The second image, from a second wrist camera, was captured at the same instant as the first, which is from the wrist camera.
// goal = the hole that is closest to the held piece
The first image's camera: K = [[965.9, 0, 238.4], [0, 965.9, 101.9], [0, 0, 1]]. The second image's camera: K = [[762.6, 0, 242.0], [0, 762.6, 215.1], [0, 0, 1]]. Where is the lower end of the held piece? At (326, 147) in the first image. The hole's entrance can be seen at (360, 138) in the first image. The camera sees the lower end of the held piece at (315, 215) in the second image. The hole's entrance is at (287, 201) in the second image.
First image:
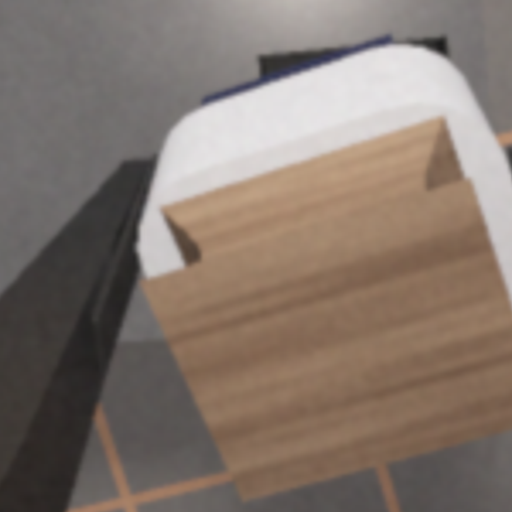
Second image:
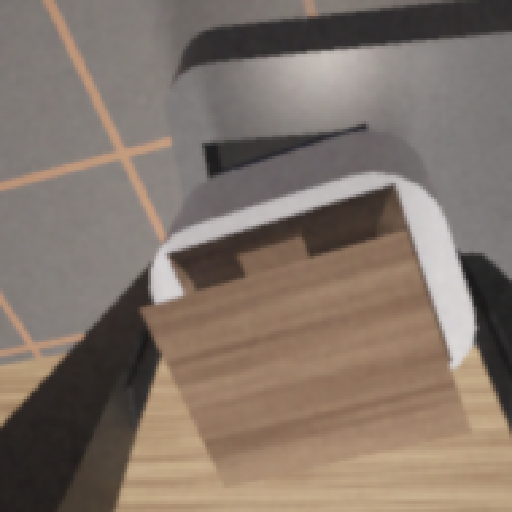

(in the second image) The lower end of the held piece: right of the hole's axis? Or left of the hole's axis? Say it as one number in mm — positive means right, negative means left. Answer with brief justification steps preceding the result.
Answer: Tip at (315, 215), hole at (287, 201)
Gap along the axis ≈ 5.1 mm
Pushed straight in, it lands at (315, 199)
Its miss has a component of 27.4 px right
Scale that way ≈ 5.29 px/mm
Offset = 27.4 / 5.29 = 5.2 mm
Answer: 5.2
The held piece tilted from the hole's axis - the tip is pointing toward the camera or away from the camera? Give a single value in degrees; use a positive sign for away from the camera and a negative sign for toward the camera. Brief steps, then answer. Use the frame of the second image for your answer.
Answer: Tip at (315, 215)
50 mm back along its center line: (307, 368)
If it were straight, that would be at (314, 434)
The difference has a component of 57.9 px toward the camera
At about 5.38 px/mm, that's 57.9 / 5.38 = 10.8 mm
Its back end leans asin(10.8 / 50) = 12° that way, so its tip points away from the camera
Answer: 12
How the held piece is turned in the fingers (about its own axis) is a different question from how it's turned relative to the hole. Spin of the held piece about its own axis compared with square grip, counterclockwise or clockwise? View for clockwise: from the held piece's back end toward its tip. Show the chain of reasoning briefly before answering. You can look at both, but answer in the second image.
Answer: Across its tip, its midline runs from (247, 235) to (386, 193)
Square in the fingers, that would run from (242, 216) to (389, 213)
So it's rolled about 17° counterclockwise
Answer: Counterclockwise
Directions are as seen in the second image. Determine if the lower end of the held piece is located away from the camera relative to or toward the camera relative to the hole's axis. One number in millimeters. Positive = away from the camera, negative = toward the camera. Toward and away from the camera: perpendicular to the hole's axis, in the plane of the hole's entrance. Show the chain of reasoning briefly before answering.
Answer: Tip at (315, 215), hole at (287, 201)
Gap along the axis ≈ 5.1 mm
Pushed straight in, it lands at (315, 199)
Its miss has a component of 2.7 px toward the camera
Scale that way ≈ 4.39 px/mm
Offset = 2.7 / 4.39 = 0.6 mm
Answer: -0.6
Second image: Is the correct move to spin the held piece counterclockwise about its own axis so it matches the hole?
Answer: No
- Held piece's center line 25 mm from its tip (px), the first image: (335, 228)
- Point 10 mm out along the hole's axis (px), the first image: (364, 151)
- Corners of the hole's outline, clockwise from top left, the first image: (257, 55), (447, 35), (461, 220), (276, 236)
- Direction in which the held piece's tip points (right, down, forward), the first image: [0.04, -0.36, 0.93]
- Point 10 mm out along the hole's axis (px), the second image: (286, 232)
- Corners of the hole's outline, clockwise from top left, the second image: (201, 142), (359, 129), (367, 256), (225, 265)
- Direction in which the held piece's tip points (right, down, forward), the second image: [0.11, -0.38, 0.92]
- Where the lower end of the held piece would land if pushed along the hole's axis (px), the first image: (326, 141)
